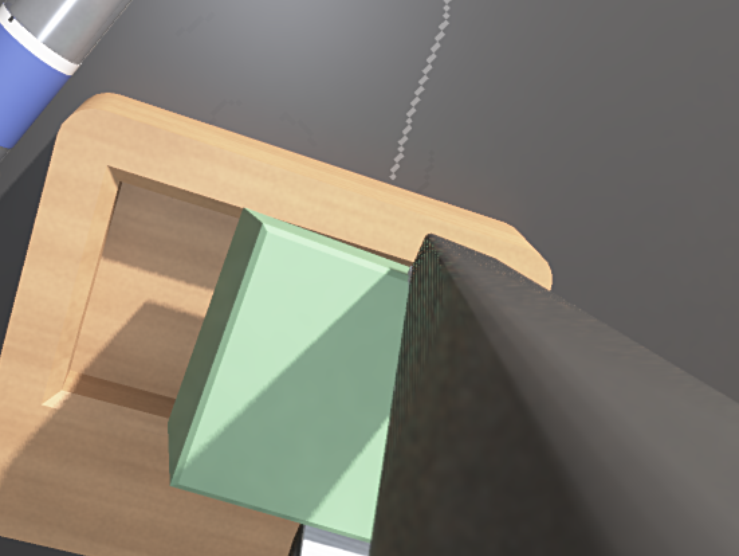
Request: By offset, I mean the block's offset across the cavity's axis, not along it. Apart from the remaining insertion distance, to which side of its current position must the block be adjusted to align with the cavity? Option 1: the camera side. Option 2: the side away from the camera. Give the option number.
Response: 1
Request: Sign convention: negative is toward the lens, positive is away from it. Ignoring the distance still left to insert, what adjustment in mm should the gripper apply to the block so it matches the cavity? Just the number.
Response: -4.2
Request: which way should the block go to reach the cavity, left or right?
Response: left
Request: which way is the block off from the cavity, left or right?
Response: right
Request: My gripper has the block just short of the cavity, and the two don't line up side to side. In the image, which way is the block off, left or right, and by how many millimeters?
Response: Right, 14.7 mm
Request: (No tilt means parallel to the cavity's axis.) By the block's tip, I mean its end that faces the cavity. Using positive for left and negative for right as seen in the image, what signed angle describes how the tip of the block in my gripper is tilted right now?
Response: 6°
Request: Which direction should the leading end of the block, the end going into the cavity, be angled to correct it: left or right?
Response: right
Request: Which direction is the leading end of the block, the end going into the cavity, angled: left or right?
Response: left
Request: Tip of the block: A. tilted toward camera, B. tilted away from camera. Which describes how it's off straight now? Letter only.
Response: B
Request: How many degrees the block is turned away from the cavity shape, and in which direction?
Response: 3° clockwise
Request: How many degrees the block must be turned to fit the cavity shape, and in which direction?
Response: 3° counterclockwise
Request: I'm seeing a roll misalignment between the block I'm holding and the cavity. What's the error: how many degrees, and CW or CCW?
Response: 3° CW
